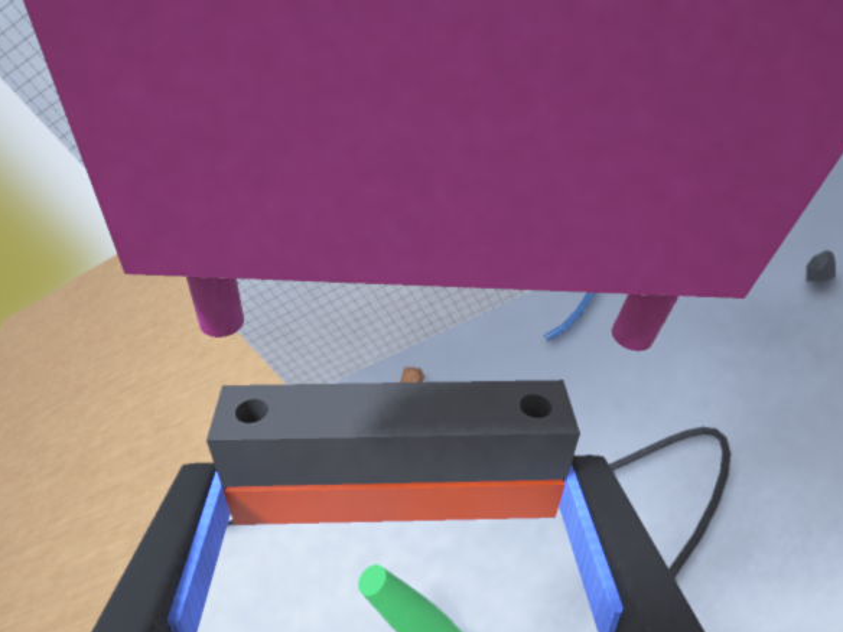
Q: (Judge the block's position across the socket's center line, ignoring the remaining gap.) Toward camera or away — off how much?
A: 15.1 mm toward the camera.

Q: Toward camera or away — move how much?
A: 15.1 mm away from the camera.

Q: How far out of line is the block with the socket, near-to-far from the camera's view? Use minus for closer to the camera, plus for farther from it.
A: -15.1 mm

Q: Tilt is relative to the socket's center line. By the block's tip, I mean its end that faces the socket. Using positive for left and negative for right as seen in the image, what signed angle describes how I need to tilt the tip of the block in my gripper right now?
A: -4°

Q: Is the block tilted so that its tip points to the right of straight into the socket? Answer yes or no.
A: no

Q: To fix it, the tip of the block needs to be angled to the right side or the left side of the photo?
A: It needs to be angled to the right side.

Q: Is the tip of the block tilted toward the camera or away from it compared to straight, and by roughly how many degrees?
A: Away from the camera, 7°

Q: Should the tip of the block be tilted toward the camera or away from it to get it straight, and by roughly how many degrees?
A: Toward the camera, 7°

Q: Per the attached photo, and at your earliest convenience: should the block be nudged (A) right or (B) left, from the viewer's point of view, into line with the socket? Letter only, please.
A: B

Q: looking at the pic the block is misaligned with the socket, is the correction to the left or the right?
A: to the left

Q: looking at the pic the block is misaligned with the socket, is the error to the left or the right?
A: to the right
